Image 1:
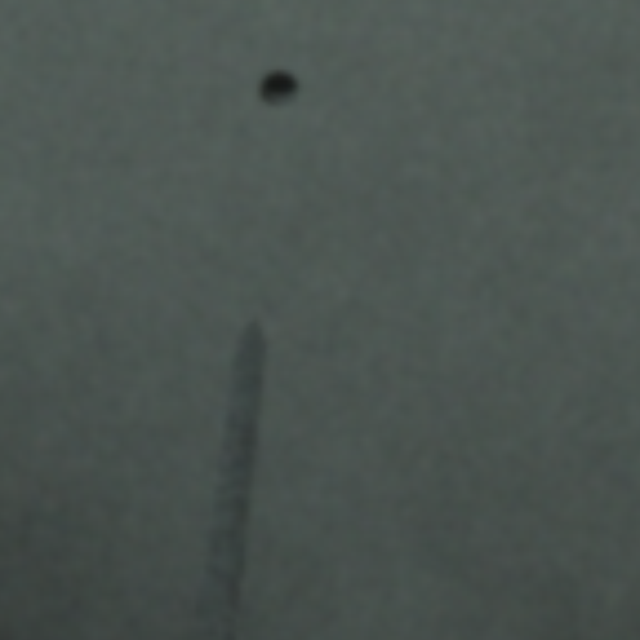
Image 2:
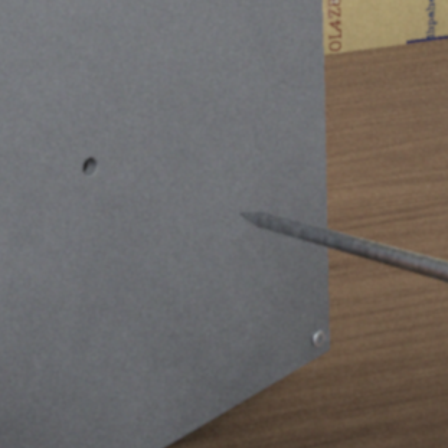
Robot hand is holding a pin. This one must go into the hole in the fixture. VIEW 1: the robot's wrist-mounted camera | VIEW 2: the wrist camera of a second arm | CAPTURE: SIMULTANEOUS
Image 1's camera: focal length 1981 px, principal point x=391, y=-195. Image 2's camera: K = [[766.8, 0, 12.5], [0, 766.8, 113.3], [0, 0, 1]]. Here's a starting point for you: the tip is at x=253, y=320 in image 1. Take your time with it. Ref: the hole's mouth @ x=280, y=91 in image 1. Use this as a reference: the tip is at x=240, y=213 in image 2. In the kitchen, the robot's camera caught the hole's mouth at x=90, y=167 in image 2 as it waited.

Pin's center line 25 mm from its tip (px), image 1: x=223, y=564
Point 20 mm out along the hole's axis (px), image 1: x=265, y=207
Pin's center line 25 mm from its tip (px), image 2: x=409, y=261
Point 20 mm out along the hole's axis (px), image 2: x=170, y=188
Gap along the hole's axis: 34.0 mm
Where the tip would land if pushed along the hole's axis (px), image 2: x=90, y=171
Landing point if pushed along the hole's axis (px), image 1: x=280, y=101
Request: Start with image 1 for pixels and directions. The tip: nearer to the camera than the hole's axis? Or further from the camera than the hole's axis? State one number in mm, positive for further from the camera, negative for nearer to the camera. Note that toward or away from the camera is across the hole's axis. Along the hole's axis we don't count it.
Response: 0.9
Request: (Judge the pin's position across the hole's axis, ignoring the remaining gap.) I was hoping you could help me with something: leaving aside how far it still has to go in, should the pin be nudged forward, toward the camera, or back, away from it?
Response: forward
